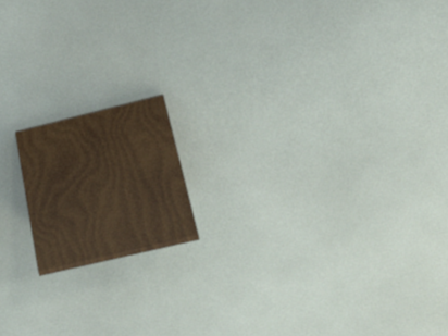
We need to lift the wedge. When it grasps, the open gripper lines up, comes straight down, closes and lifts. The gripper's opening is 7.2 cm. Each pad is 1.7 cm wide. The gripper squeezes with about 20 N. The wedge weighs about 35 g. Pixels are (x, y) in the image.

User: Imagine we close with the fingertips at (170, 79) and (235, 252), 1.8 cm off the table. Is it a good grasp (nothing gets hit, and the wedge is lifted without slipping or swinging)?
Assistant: No.
